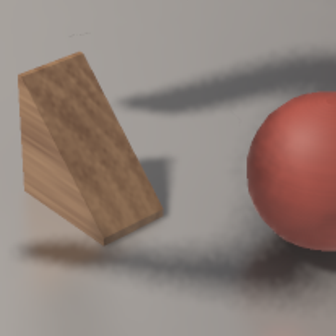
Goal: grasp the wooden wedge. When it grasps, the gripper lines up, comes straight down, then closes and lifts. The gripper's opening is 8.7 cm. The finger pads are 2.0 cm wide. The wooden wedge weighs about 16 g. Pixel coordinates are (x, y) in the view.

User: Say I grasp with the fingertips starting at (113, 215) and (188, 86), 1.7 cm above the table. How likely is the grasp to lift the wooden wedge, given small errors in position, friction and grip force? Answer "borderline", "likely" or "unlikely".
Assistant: unlikely
